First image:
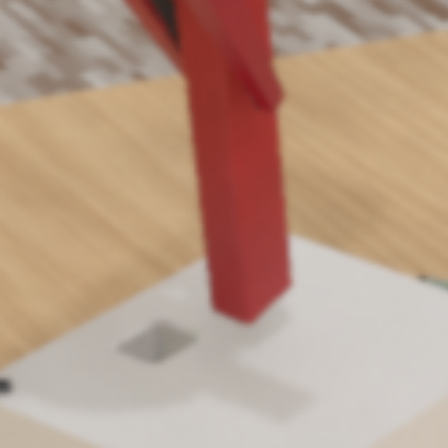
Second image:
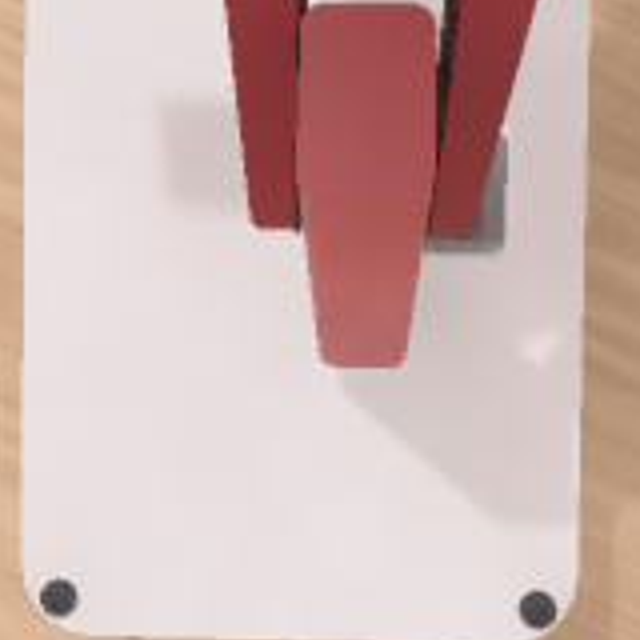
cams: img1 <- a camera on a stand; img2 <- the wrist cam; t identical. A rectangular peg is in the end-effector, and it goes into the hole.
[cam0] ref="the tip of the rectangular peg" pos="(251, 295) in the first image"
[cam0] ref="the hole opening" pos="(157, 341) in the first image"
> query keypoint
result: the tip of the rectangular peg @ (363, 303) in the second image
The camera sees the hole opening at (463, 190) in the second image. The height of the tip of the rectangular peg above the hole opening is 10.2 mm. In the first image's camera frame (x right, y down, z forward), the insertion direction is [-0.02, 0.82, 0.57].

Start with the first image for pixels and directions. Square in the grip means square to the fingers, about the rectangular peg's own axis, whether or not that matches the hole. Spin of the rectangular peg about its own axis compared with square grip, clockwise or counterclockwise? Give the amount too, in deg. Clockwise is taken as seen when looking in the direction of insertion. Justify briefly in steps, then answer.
Across its tip, its midline runs from (230, 286) to (273, 304)
Square in the fingers, that would run from (230, 286) to (273, 304)
So it's rolled about 0°
=> 0°
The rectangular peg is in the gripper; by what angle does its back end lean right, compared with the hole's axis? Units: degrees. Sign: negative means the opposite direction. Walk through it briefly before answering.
Tip at (251, 295)
50 mm back along its center line: (233, 112)
If it were straight, that would be at (268, 79)
The difference has a component of 33.1 px left
At about 4.81 px/mm, that's 33.1 / 4.81 = 6.9 mm
Its back end leans asin(6.9 / 50) = 8° that way, so its tip points right
=> -8
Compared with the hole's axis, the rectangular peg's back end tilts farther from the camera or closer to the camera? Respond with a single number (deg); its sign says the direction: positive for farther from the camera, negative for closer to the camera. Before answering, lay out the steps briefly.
If it were straight, the rectangular peg would be seen about 64° from end-on
It's seen about 49° from end-on
Its back end leans 64 - 49 = 15° closer to the camera, so its tip points farther from the camera
=> -15
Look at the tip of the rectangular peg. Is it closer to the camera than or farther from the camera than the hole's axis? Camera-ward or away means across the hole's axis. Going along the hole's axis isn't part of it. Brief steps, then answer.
Tip at (251, 295), hole at (157, 341)
Gap along the axis ≈ 10.2 mm
Pushed straight in, it lands at (248, 337)
Its miss has a component of 9.2 px farther from the camera
Scale that way ≈ 2.08 px/mm
Offset = 9.2 / 2.08 = 4.4 mm
=> farther
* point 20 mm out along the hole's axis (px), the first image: (161, 258)
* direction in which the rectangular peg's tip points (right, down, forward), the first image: [0.14, 0.65, 0.75]
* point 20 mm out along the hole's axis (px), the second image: (477, 195)
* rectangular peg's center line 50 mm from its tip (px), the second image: (365, 213)
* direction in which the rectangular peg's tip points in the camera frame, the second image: [0.08, 0.24, 0.97]
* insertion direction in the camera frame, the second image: [0.05, -0.05, 1.00]
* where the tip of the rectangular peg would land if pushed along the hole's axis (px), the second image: (361, 296)
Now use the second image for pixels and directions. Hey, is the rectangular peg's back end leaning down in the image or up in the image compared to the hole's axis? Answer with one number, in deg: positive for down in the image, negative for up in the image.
-17
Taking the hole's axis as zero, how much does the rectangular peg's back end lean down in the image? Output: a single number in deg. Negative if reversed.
-17
